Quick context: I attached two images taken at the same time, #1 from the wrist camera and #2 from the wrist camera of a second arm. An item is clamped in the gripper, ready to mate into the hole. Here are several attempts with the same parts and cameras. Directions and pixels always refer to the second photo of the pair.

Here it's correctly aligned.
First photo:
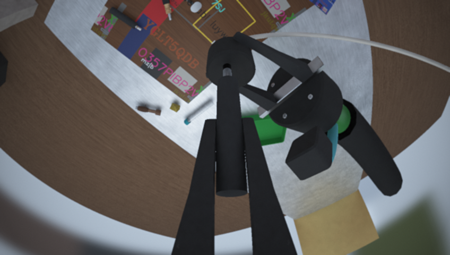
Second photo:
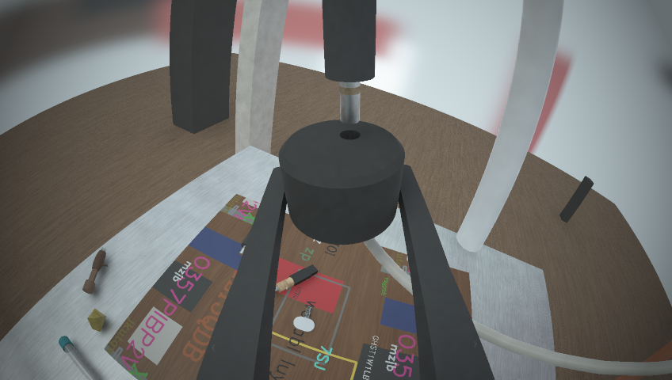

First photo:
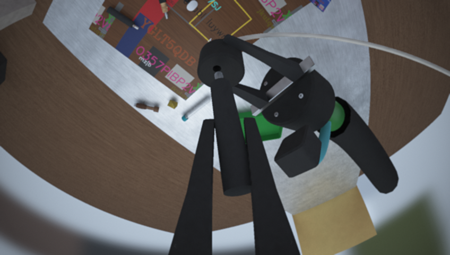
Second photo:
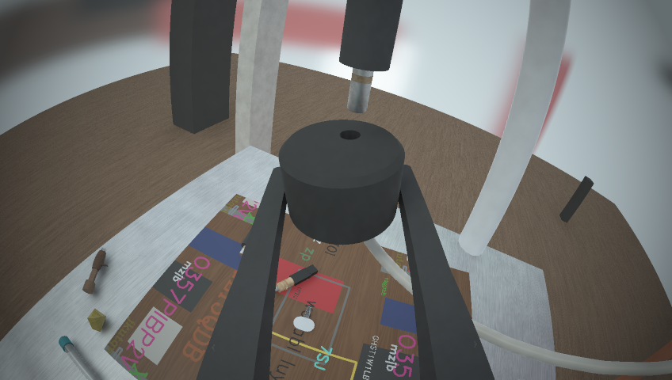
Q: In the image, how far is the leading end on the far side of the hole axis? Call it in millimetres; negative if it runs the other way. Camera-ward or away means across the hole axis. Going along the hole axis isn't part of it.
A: -0.3
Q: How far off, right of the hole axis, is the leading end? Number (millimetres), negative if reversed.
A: 1.9
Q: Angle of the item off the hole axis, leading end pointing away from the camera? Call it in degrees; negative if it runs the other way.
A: 2
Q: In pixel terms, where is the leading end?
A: x=356, y=109
